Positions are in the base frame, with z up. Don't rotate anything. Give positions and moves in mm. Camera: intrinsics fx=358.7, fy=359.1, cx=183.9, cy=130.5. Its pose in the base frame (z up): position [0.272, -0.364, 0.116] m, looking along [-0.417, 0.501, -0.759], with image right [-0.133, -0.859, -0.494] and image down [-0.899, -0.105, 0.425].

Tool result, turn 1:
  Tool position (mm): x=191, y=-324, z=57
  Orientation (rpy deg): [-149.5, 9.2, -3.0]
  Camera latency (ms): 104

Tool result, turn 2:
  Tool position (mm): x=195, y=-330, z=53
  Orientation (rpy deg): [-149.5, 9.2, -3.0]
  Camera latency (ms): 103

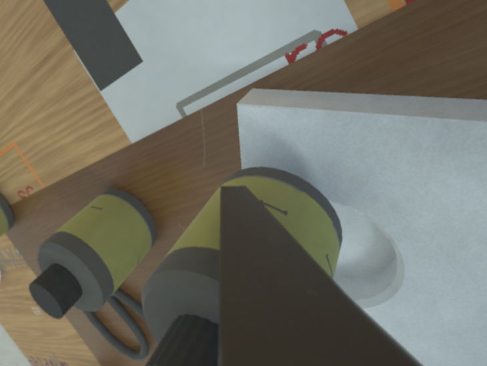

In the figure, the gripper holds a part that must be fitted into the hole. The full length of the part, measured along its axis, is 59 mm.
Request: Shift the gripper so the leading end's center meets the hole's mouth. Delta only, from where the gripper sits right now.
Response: x=-21, y=-13, z=-11
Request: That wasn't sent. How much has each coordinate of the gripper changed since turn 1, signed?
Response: x=4, y=-6, z=-4
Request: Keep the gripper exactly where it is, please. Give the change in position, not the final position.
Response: x=0, y=0, z=0
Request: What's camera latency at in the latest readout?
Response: 103 ms
